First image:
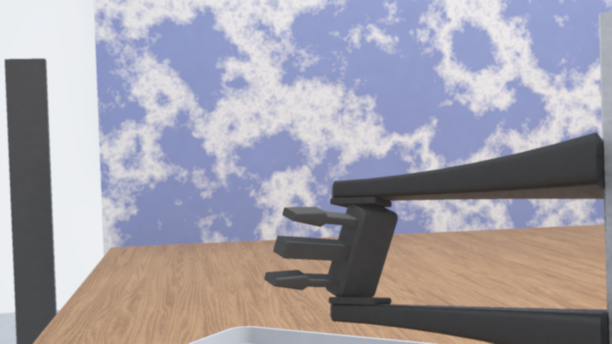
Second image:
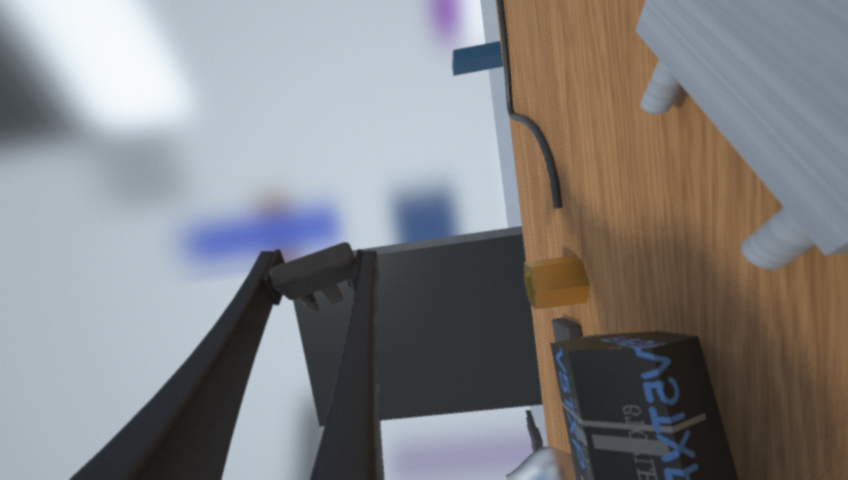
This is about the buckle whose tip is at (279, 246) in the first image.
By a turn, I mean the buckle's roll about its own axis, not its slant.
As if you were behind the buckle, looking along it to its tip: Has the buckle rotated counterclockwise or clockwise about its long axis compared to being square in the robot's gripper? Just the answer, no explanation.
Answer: counterclockwise

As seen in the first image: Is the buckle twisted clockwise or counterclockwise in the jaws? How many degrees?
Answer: clockwise, 22°

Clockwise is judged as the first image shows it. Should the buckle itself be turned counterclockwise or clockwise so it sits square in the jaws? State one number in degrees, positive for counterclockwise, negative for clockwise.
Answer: 22

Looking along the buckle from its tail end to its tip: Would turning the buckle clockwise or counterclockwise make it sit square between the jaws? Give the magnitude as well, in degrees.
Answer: clockwise, 22°
